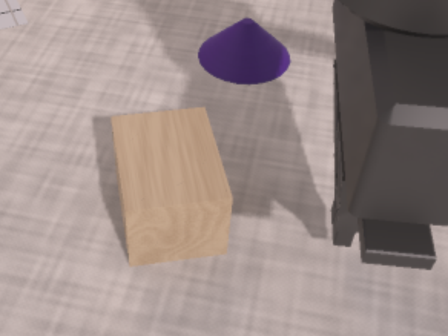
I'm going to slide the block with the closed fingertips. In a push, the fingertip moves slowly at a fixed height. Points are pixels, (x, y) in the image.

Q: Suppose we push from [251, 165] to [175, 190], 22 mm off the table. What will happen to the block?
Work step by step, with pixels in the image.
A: In the image, it goes mostly left.
The center of mass is at [168, 184]. Projected to the push's height, it's at [168, 177].
The push's line passes below the center of mass.
Pushing left, below the center of mass, turns it clockwise.
Answer: It slides, and turns clockwise by about 15° (seen from above).
